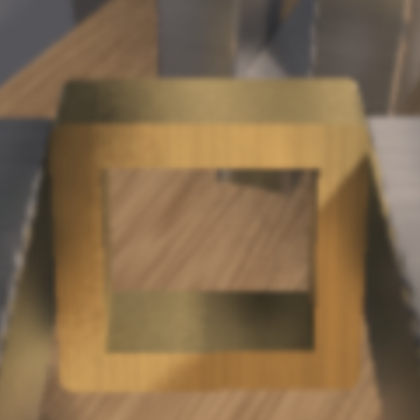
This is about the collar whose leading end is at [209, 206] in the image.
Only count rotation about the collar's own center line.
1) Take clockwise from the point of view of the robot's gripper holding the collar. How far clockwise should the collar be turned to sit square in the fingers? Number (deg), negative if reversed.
0
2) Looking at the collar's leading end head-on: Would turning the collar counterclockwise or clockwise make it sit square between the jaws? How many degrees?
0 degrees
